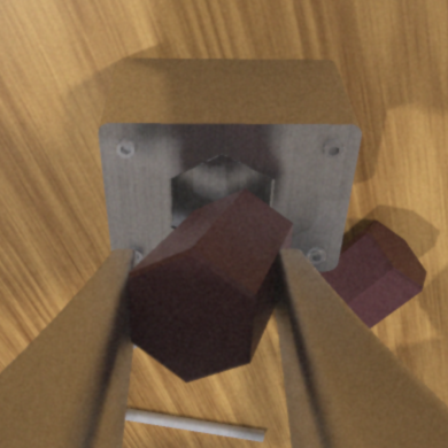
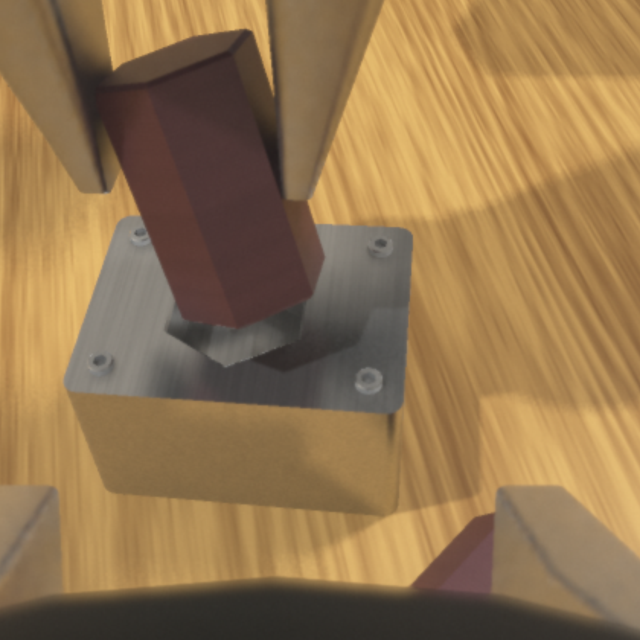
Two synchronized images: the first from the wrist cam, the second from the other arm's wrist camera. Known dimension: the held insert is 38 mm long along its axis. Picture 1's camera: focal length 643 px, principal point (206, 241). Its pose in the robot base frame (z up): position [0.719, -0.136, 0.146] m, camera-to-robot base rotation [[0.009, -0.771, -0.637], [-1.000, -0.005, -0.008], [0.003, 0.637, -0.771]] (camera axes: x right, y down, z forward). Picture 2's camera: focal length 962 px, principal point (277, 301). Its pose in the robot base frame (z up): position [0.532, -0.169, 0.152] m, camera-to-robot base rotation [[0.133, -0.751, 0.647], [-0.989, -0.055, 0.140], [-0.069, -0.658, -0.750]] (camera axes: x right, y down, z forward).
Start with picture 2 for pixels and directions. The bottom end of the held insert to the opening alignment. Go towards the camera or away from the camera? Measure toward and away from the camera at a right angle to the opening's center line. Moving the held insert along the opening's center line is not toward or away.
away

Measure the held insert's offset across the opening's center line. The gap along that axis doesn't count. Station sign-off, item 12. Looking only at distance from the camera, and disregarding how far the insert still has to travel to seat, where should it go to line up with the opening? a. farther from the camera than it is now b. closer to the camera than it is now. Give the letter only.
a
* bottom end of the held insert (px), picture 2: (256, 291)
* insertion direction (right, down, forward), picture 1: [0.00, -0.64, 0.77]

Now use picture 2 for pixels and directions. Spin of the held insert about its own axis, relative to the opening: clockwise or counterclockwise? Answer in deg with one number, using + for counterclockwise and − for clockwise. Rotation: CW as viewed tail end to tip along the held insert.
1
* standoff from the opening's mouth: 8.2 mm
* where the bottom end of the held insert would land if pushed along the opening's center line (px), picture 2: (260, 325)
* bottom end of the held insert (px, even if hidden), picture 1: (242, 242)

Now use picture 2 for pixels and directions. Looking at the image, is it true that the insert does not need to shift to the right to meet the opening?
Yes
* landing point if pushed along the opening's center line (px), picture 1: (240, 219)
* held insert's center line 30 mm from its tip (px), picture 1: (202, 299)
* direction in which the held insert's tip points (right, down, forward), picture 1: [0.28, -0.32, 0.90]
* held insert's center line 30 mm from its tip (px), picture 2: (191, 113)
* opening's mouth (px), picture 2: (237, 304)
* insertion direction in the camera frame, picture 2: [0.07, 0.66, 0.75]

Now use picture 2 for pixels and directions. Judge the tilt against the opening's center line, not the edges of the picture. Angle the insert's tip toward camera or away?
away
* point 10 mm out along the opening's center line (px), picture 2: (231, 263)
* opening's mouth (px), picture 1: (220, 204)
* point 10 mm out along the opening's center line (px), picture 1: (221, 232)
